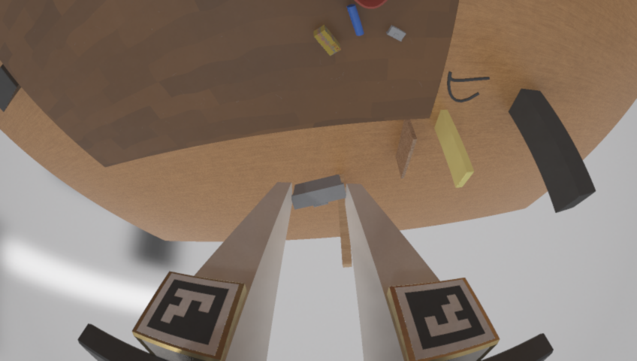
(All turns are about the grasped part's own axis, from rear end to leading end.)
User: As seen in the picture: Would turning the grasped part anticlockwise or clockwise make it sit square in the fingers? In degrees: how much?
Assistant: Clockwise, 15°
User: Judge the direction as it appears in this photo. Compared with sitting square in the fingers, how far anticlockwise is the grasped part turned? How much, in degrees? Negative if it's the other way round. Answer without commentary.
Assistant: 15
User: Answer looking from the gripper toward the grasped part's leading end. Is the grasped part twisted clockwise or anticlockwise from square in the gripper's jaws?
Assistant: Anticlockwise
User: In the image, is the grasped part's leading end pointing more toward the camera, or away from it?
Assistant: Away
